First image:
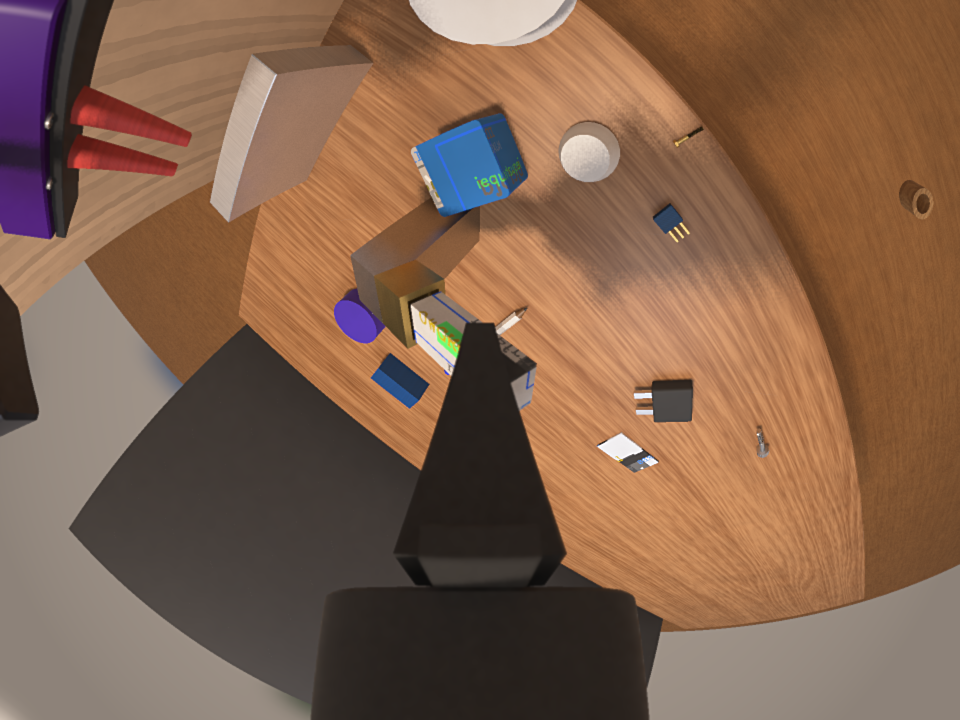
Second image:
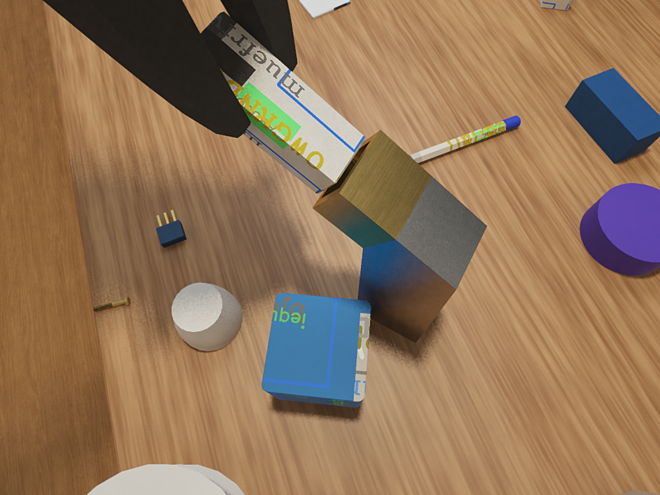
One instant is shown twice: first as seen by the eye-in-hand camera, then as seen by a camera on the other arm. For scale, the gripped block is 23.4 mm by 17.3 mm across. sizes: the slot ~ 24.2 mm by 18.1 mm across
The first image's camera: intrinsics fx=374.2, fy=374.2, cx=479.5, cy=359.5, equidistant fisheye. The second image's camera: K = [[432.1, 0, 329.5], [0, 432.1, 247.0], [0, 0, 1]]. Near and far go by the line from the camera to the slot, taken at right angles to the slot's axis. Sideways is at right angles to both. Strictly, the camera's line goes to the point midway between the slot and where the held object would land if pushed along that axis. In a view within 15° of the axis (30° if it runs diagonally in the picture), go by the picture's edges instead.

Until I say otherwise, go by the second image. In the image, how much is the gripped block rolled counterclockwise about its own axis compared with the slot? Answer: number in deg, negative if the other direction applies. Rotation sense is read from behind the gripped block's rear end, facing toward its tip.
0
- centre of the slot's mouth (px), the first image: (425, 314)
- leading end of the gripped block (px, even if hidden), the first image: (427, 316)
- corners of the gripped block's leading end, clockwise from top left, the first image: (411, 304), (438, 292), (441, 327), (416, 339)
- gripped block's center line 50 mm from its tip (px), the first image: (492, 371)
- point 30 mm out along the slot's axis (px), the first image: (461, 344)
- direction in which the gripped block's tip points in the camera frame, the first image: [-0.63, -0.53, 0.56]
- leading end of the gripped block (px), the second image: (341, 167)
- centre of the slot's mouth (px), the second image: (345, 170)
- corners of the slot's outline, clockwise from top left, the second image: (349, 155), (370, 140), (339, 187), (320, 198)
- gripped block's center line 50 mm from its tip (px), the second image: (237, 78)
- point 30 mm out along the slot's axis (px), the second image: (284, 119)
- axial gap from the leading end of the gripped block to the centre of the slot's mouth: 2 mm
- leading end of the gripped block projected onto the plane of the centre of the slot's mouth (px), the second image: (345, 170)
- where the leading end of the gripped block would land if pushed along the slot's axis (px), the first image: (425, 314)
